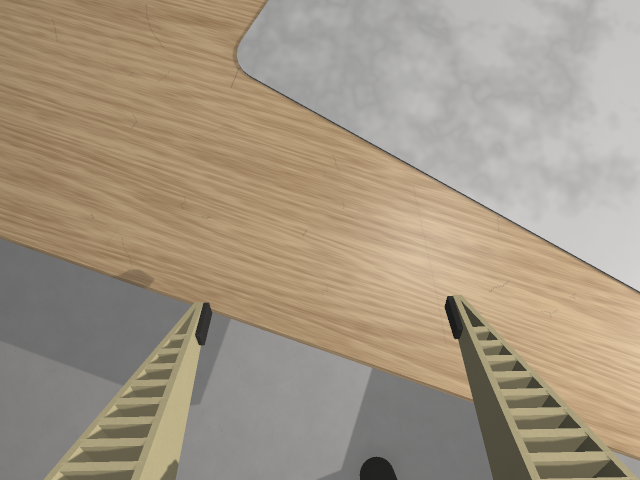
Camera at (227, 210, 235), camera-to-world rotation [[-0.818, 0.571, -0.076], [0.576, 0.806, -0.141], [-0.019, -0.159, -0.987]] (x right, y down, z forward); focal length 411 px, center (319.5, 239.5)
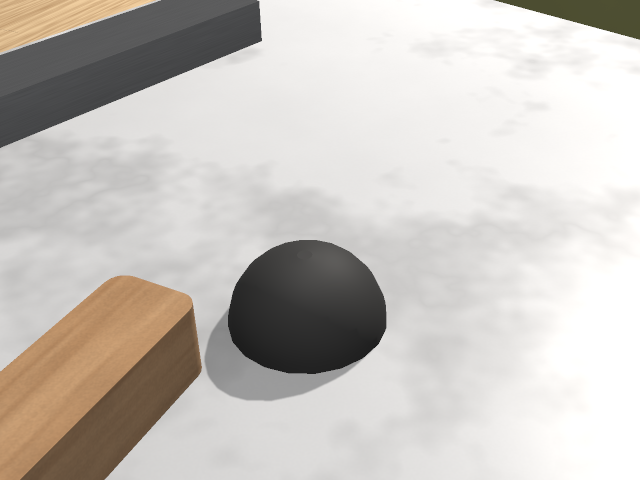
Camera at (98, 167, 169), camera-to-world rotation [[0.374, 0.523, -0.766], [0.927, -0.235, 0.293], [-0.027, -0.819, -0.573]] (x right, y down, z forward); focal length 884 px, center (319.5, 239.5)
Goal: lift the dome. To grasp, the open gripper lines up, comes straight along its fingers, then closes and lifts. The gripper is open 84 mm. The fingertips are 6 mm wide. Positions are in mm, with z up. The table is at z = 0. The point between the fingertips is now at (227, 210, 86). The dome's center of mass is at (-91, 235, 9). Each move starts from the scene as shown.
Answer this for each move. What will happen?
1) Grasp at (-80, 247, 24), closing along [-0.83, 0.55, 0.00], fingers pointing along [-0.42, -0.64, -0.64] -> The fingers miss it, and close on air.
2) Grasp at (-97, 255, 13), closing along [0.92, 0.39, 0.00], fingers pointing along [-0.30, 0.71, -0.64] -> It slips out of the fingers as they lift.
